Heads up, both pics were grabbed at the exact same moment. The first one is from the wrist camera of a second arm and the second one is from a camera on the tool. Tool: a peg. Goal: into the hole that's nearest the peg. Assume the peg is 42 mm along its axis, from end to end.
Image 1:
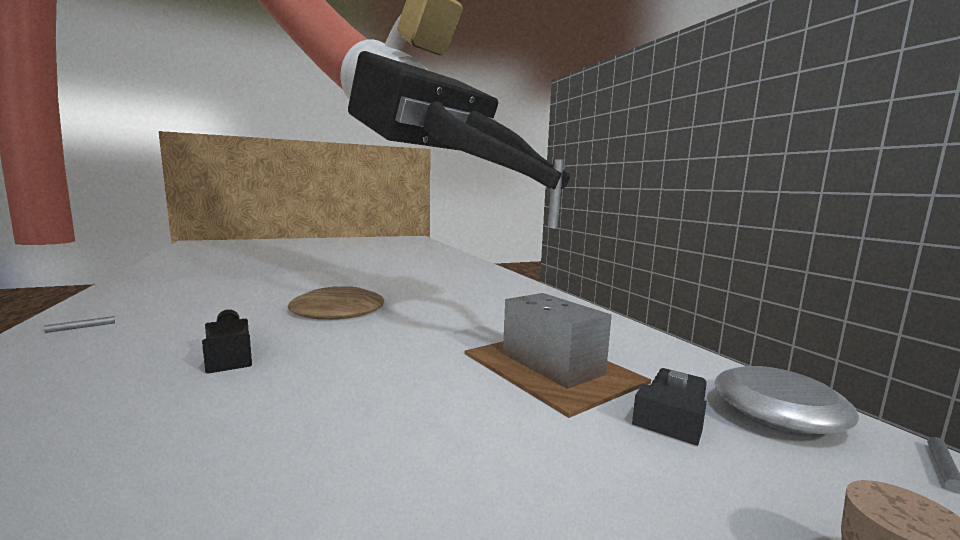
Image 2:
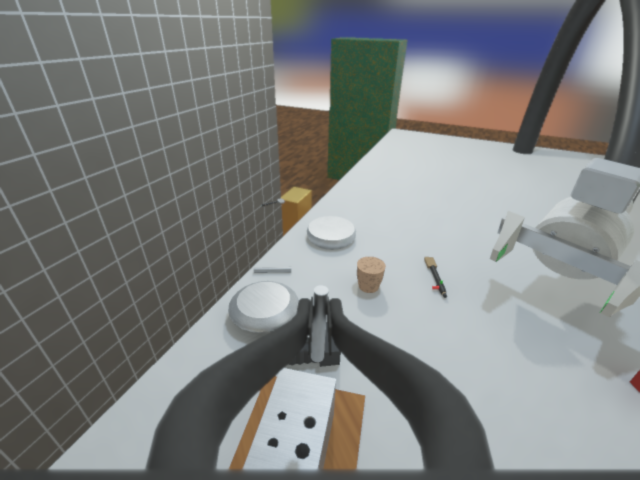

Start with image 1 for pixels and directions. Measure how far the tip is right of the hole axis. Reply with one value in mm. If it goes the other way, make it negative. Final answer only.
0
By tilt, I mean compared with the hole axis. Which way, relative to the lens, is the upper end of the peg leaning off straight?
Toward the lens
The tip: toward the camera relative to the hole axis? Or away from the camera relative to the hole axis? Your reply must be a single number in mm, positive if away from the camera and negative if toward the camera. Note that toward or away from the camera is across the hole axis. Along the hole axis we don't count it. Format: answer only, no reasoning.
-5
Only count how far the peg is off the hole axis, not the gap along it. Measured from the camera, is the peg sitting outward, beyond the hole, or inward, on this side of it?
Inward
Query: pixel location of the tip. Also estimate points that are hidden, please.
(552, 227)
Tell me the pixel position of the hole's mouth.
(547, 308)
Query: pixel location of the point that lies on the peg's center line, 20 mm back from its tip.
(555, 196)
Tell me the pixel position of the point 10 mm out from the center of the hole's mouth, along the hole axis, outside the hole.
(548, 294)
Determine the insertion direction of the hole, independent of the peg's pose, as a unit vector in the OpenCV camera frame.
[-0.03, 0.98, 0.20]
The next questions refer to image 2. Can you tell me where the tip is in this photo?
(317, 356)
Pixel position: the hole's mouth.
(309, 422)
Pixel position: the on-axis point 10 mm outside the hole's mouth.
(309, 412)
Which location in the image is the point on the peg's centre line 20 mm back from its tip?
(319, 327)
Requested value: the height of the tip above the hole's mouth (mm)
55
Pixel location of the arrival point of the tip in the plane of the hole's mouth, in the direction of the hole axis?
(316, 418)
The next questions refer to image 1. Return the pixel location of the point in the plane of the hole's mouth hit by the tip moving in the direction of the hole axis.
(547, 310)
